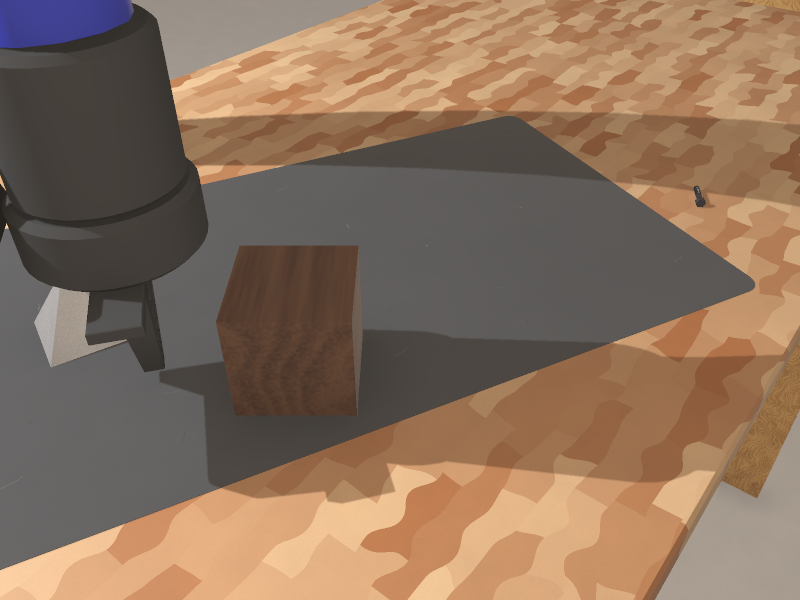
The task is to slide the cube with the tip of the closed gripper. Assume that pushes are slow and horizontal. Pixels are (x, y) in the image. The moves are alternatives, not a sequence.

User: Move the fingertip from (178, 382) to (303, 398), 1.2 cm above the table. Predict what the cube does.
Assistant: It slides, and turns counterclockwise by about 40° (seen from above).

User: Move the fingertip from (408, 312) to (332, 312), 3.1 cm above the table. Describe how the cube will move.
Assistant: It slides, and turns counterclockwise by about 15° (seen from above).

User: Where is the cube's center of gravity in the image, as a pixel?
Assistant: (297, 329)
